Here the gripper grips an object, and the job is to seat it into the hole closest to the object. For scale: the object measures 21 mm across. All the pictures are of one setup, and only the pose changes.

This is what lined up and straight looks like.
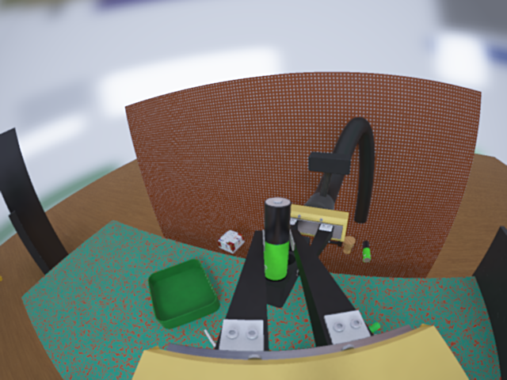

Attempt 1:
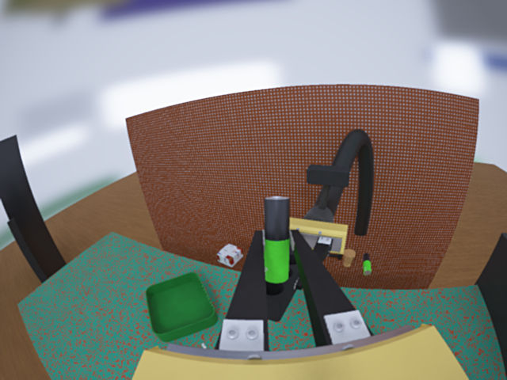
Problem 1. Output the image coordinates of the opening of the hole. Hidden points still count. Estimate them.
[271, 287]

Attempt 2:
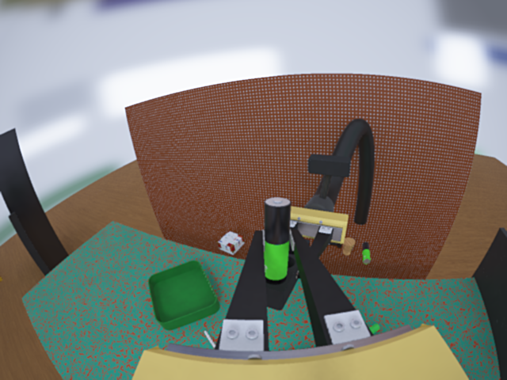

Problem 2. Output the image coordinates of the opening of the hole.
[274, 277]
